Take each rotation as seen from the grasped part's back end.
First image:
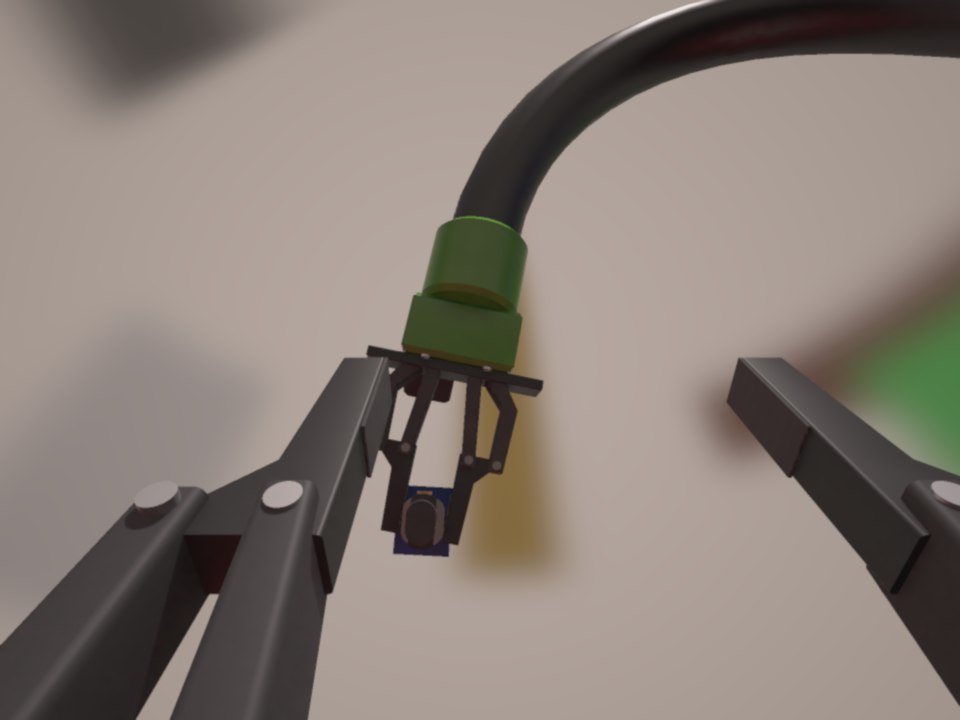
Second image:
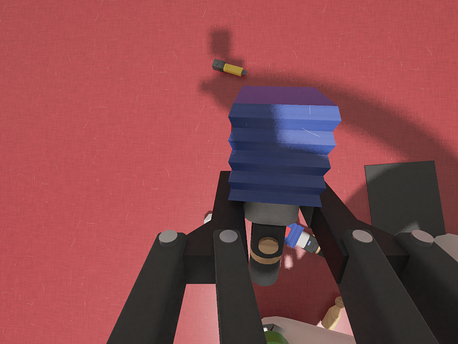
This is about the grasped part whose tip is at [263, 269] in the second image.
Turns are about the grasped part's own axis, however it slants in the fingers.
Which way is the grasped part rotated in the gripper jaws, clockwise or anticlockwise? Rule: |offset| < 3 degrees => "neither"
Clockwise
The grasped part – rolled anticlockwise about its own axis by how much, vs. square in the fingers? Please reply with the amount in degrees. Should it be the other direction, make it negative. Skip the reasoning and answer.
-8
